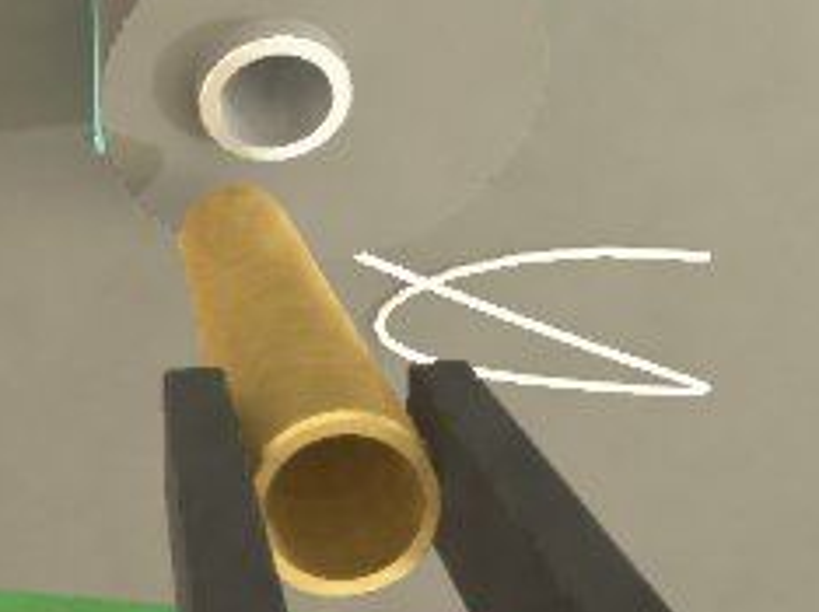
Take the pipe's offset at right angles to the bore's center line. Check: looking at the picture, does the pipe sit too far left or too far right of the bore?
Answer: Too far left
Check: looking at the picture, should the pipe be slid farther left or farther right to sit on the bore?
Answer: Farther right
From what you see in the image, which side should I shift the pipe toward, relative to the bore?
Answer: The right
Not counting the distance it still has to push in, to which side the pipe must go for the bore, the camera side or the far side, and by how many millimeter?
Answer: To the camera side, 18.4 mm.
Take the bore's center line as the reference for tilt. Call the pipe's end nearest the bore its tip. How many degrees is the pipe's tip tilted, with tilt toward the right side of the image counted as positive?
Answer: -5°
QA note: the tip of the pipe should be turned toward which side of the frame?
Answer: Right
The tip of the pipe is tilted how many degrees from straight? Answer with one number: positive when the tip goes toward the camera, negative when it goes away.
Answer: -27°
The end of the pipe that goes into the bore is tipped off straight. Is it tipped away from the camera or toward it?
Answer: away
